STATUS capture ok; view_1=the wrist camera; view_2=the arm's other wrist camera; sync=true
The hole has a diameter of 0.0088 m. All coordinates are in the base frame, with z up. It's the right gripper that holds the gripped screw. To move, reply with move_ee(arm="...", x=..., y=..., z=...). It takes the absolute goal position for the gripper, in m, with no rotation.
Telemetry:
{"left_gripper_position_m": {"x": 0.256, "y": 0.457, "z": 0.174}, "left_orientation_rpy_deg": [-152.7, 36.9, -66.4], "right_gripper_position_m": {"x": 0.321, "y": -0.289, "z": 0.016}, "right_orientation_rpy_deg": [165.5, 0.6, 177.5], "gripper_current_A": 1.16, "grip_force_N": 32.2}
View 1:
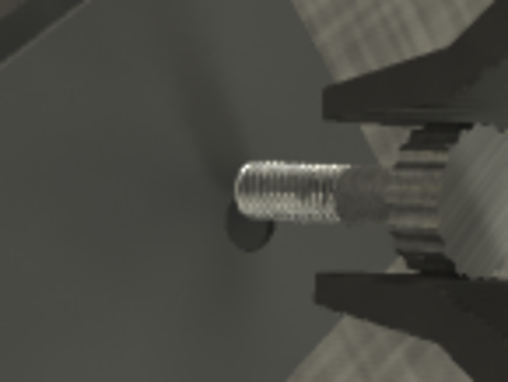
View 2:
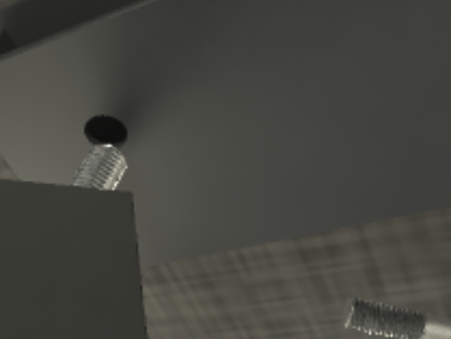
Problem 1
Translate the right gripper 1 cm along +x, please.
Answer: move_ee(arm="right", x=0.331, y=-0.289, z=0.016)
